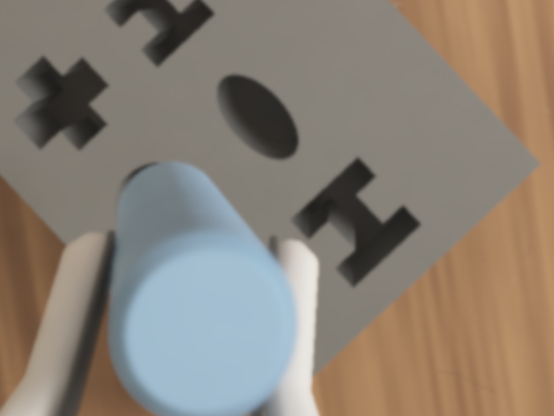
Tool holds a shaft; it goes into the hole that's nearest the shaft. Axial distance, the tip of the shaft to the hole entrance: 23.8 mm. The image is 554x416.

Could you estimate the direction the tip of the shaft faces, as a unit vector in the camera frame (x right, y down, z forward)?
[-0.19, 0.09, 0.98]
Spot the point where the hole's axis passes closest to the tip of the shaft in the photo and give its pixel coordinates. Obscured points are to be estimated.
x=134, y=240
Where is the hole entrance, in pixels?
x=159, y=208
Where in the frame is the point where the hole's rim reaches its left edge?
x=113, y=208
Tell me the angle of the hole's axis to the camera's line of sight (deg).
14
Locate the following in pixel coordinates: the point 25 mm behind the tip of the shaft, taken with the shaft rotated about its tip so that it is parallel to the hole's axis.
x=140, y=251
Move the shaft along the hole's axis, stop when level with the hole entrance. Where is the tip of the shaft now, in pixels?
x=190, y=183
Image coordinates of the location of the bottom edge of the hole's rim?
x=159, y=254
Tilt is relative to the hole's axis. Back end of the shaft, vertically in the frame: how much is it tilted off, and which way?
5°, up
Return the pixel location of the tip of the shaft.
x=169, y=211
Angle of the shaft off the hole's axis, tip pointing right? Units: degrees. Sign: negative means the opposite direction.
-10
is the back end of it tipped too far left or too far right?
right
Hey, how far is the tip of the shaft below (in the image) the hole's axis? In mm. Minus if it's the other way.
-4.3
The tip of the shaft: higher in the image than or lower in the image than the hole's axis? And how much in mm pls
4.3 mm higher
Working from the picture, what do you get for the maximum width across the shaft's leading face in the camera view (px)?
84
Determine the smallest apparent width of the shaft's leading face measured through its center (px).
81
